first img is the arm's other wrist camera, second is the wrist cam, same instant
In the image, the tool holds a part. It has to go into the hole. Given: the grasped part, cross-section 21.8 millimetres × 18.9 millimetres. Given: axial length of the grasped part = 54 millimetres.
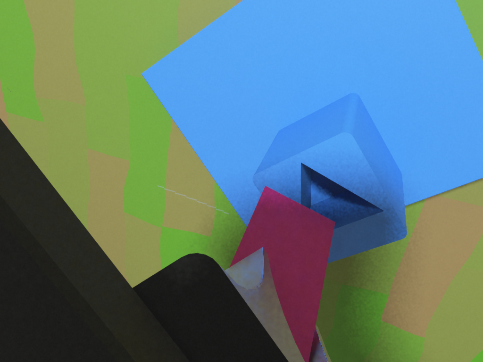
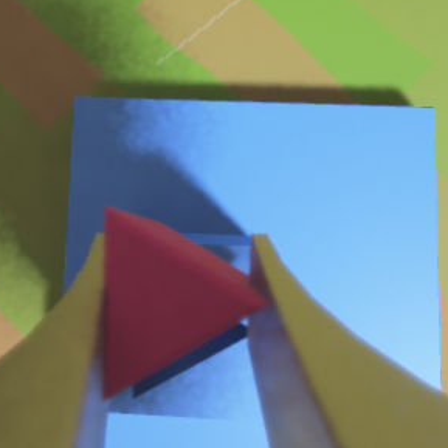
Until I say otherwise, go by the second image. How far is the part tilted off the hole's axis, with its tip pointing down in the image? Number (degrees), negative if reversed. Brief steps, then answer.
Tip at [194, 282]
50 mm back along its center line: [160, 301]
If it were straight, that would be at [194, 336]
The difference has a component of 34.7 px up in the image
At about 8.88 px/mm, that's 34.7 / 8.88 = 3.9 mm
Its back end leans asin(3.9 / 50) = 4° that way, so its tip points down in the image
Answer: 4
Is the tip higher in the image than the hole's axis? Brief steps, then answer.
Tip at [194, 282], hole at [175, 328]
Gap along the axis ≈ 4.8 mm
Pushed straight in, it lands at [194, 279]
Its miss has a component of 49.3 px up in the image
Scale that way ≈ 5.34 px/mm
Offset = 49.3 / 5.34 = 9.2 mm
Answer: Yes
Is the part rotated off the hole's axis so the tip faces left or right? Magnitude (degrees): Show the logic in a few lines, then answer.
Tip at [194, 282]
50 mm back along its center line: [160, 301]
If it were straight, that would be at [194, 336]
The difference has a component of 34.2 px left
At about 8.55 px/mm, that's 34.2 / 8.55 = 4.0 mm
Its back end leans asin(4.0 / 50) = 5° that way, so its tip points right
Answer: Right, 5°
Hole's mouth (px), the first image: [327, 206]
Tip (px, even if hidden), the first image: [291, 216]
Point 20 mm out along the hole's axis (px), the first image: [319, 246]
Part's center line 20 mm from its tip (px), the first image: [275, 265]
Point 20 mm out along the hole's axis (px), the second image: [171, 351]
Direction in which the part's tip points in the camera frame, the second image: [0.14, 0.23, 0.96]
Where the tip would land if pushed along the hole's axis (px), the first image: [293, 207]
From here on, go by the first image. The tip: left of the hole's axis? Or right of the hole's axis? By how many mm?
Left, 9.3 mm
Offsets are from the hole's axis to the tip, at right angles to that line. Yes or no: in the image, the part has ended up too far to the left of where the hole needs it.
Yes
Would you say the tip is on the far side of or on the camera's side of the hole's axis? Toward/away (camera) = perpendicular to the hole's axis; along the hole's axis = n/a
Far side
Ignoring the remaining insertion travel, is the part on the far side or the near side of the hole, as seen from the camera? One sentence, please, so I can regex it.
It is on the far side.
